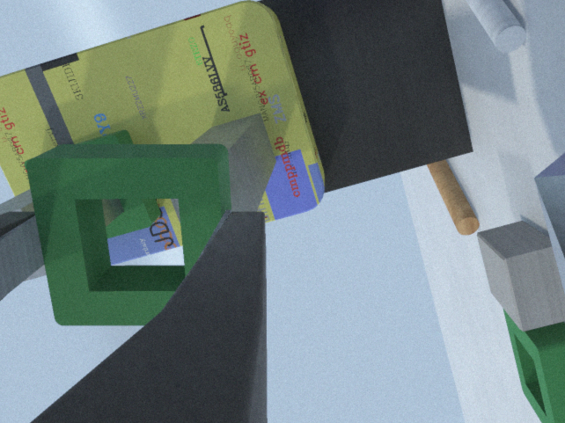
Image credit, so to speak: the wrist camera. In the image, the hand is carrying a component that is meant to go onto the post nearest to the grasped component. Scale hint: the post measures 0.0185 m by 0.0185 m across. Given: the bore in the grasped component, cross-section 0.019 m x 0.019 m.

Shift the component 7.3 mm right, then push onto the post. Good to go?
No. Twist the component 16 degrees counterclockwise, as seen from its back end. Then make that move, and guide it straight on.
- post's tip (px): (207, 193)
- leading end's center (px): (150, 224)
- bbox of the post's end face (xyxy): [158, 148, 254, 236]
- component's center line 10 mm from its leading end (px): (135, 242)
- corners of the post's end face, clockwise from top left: (158, 168), (230, 148), (254, 217), (185, 236)
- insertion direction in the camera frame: [0.00, -0.30, 0.95]
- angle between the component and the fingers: 2 degrees
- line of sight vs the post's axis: 20 degrees
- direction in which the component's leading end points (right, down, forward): [-0.01, -0.33, 0.95]
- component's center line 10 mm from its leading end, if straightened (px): (134, 241)
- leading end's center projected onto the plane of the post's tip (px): (177, 195)
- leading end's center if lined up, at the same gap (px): (185, 222)
